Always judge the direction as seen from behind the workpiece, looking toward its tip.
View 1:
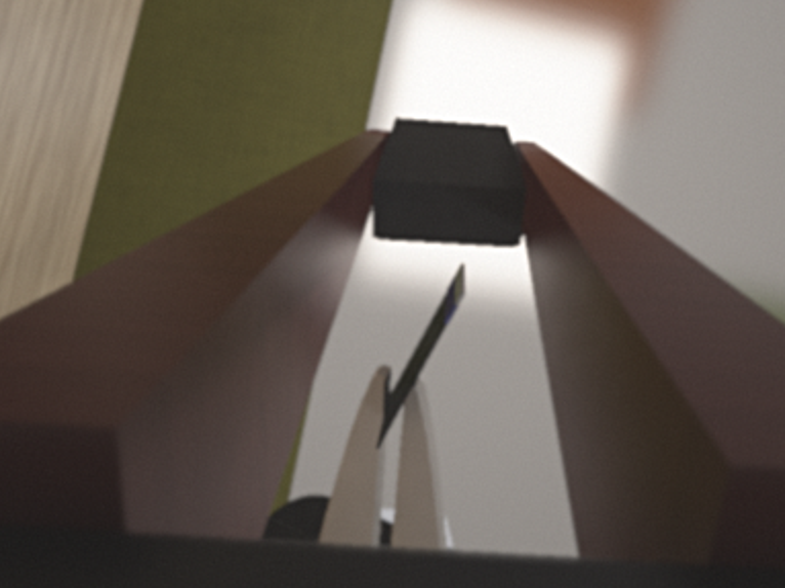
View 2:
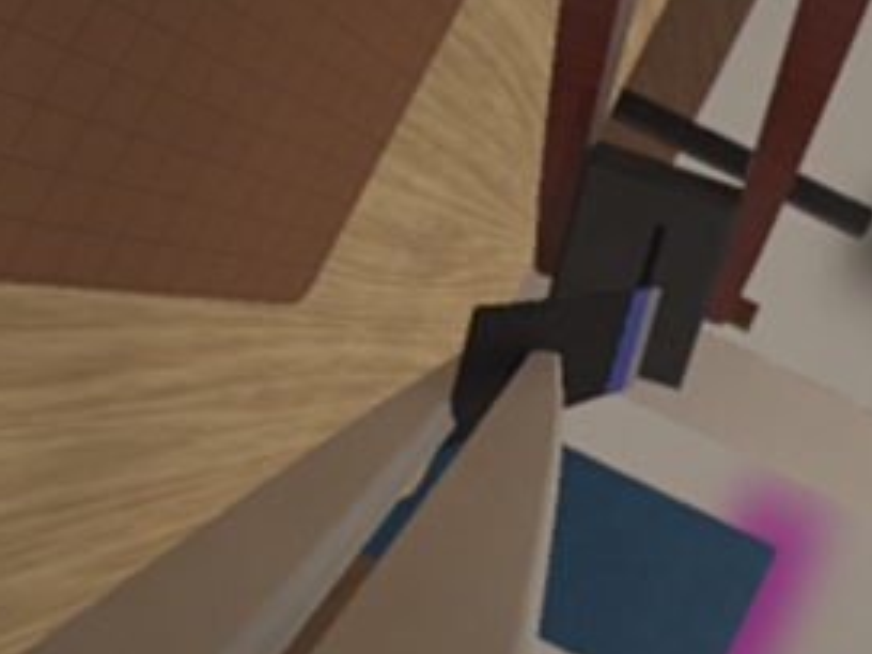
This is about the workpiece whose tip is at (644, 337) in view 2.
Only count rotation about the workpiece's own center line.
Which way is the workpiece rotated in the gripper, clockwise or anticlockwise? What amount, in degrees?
18° clockwise
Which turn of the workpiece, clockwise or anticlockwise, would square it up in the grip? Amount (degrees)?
18° anticlockwise
